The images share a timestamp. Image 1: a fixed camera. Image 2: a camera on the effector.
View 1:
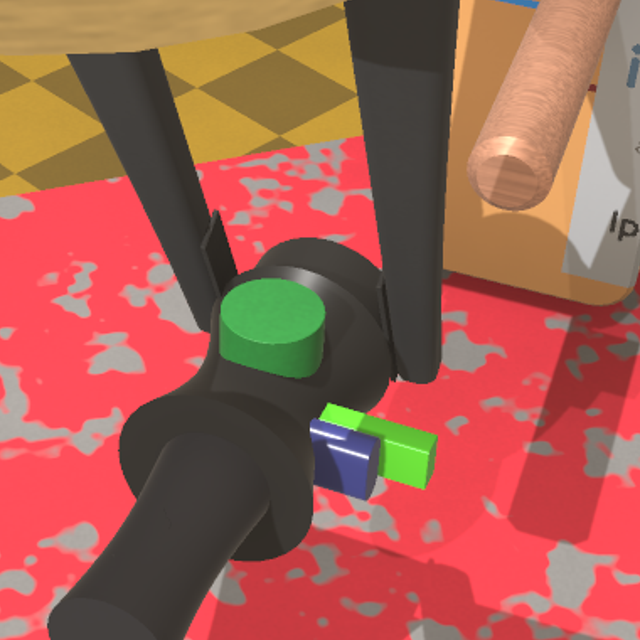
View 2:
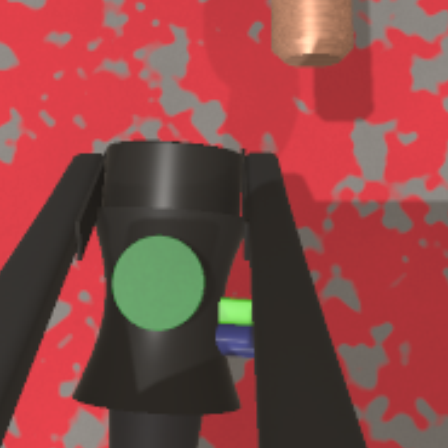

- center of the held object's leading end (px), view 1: [326, 304]
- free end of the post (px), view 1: [506, 181]
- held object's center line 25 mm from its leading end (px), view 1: [250, 423]
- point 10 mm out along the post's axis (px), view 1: [488, 224]
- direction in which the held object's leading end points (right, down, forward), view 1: [0.37, -0.54, 0.75]
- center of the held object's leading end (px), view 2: [175, 151]
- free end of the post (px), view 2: [312, 60]
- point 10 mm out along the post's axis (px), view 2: [315, 135]
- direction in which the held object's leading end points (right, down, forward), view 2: [0.07, -0.97, 0.23]
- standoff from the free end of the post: 9.3 mm
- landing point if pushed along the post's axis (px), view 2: [175, 91]
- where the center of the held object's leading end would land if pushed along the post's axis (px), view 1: [347, 263]
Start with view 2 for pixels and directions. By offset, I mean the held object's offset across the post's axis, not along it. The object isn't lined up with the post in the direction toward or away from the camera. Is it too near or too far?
Too far
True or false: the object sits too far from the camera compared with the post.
True
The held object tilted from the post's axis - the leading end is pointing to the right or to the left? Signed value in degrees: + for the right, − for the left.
4
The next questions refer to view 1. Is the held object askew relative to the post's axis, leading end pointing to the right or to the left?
right
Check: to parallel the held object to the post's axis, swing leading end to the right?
no
